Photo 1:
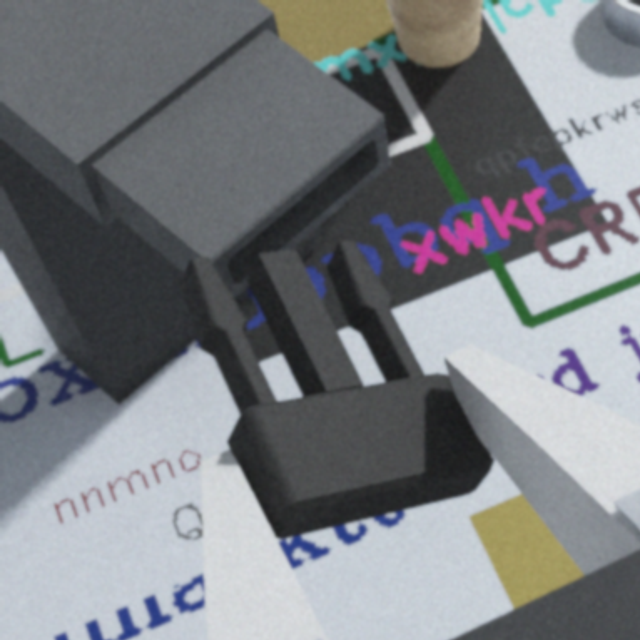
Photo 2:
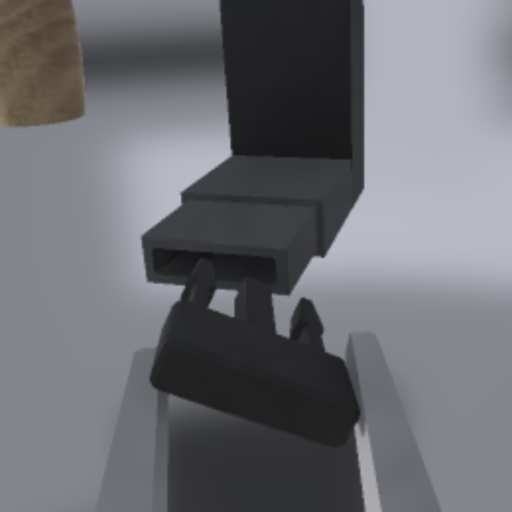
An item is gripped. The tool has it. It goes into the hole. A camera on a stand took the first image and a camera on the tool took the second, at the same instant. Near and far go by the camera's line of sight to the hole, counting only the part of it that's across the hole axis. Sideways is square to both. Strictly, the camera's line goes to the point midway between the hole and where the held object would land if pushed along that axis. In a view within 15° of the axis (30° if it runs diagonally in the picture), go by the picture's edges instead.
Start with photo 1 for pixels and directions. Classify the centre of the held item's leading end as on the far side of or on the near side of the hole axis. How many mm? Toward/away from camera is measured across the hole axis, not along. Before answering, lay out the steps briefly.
Photo 1: leading end at (269,262), hole at (305,211)
Photo 2: leading end at (252,291), hole at (212,266)
Let g be the gap along the axis, d the offset away from photo 1's camera, and s the offset downward in photo 1
s ≈ 9.3 mm
In photo 1 it looks 0.5 mm out along the axis: 0.86 g + 0.51 d - 0.01 s = 0.5
In photo 2 it looks 10.2 mm across the axis (right is positive): -0.89 d + 0.45 s = 10.2
Solving: g = 4.7 mm, d = -6.8 mm
Final answer: near side, 6.8 mm

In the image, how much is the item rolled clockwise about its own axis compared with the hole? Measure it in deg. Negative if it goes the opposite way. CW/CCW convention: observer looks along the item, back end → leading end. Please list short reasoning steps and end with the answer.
Across its leading end, its midline runs from (184,272) to (349,253)
Matched to the hole, that would run from (182,298) to (354,228)
So it's rolled about 27° clockwise
Final answer: 27

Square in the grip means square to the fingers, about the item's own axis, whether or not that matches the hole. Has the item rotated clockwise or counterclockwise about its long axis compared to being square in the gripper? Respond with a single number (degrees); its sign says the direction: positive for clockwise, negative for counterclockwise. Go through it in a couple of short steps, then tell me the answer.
Across its leading end, its midline runs from (184,272) to (349,253)
Square in the fingers, that would run from (182,298) to (354,228)
So it's rolled about 27° clockwise
Final answer: 27

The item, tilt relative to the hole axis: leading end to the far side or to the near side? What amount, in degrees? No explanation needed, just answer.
far side, 4°
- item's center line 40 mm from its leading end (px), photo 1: (382,489)
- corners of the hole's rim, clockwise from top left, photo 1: (226,261), (374,136), (379,164), (234,287)
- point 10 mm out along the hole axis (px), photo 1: (351,247)
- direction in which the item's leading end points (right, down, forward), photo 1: [-0.45, -0.81, 0.38]
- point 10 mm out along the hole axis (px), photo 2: (194,285)
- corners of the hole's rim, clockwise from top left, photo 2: (151,247), (275,257), (277,285), (154,274)
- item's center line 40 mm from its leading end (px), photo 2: (257,392)
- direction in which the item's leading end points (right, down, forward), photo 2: [-0.09, -0.28, 0.96]
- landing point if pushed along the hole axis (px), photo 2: (259,282)
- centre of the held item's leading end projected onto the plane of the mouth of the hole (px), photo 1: (248,245)
